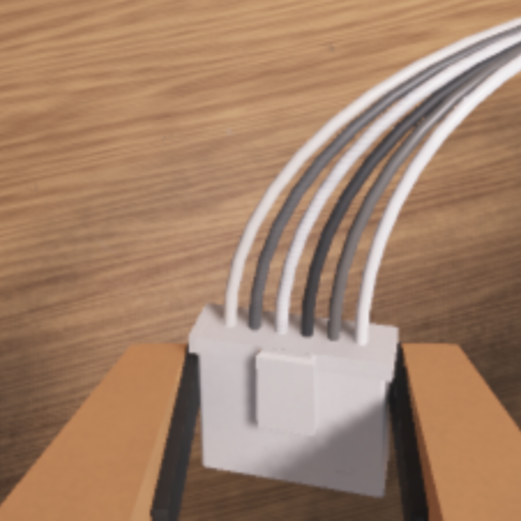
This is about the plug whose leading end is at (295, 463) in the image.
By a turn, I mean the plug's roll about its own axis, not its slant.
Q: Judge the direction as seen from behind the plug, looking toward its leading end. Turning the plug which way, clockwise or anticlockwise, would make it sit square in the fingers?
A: Anticlockwise
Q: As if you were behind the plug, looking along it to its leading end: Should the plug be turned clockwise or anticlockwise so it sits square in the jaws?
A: Anticlockwise
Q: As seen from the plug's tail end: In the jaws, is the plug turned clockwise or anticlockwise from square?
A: Clockwise
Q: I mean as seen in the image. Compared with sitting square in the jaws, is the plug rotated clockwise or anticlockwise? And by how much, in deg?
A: 12° clockwise
